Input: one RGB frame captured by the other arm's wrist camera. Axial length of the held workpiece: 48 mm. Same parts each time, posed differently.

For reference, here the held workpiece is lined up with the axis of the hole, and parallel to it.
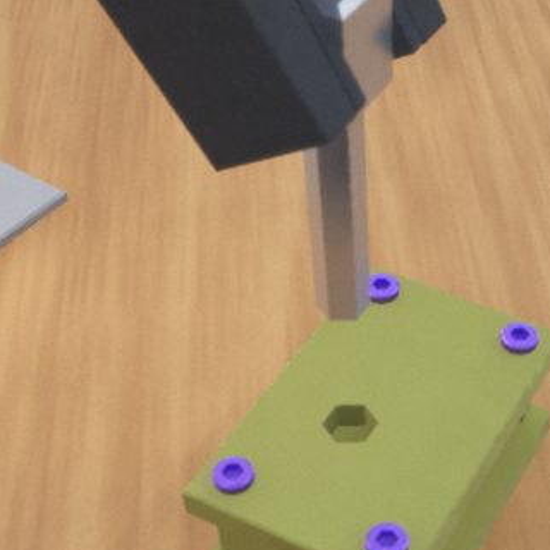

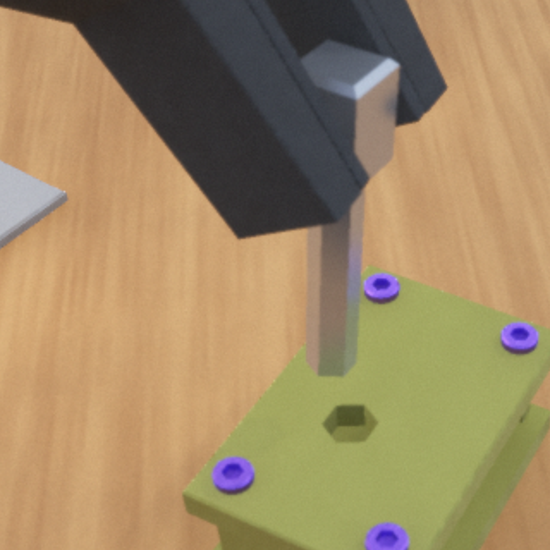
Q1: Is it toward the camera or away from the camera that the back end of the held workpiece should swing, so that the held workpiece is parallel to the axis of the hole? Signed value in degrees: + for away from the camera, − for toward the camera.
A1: -5
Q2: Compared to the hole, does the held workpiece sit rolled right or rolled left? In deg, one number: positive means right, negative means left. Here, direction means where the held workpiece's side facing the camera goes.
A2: 0
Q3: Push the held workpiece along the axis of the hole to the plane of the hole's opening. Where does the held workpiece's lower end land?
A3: (334, 409)
